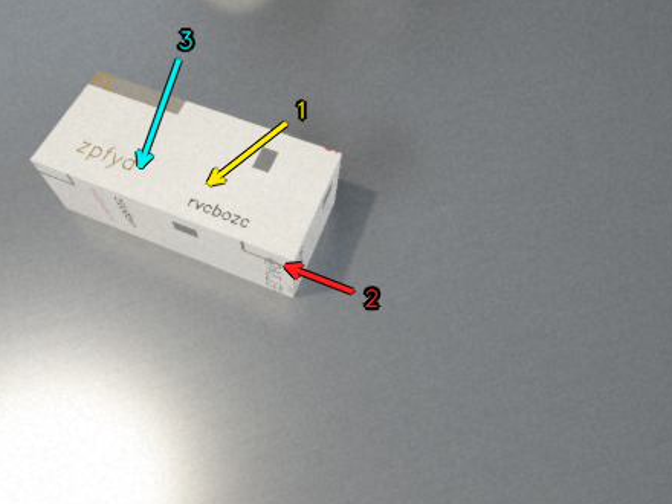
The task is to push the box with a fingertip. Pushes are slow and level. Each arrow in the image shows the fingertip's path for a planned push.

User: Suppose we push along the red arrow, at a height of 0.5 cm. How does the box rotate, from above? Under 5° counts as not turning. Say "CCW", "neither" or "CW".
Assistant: neither
